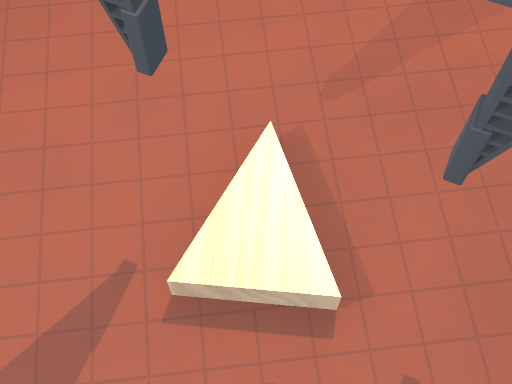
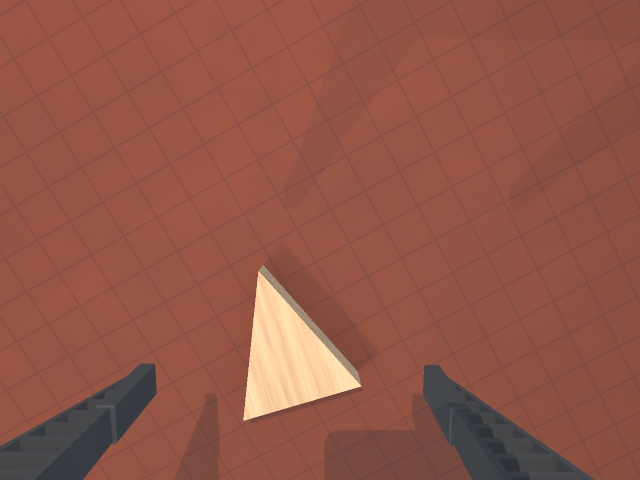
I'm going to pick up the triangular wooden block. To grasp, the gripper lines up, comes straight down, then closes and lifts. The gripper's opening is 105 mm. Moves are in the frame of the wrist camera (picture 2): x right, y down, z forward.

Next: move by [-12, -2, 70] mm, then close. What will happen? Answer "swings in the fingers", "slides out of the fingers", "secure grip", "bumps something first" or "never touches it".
secure grip

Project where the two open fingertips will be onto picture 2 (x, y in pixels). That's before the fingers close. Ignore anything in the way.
[186, 331] and [369, 332]

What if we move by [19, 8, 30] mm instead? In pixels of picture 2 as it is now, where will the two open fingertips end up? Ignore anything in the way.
[224, 373] and [447, 374]

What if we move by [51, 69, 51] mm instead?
[294, 475] and [494, 476]
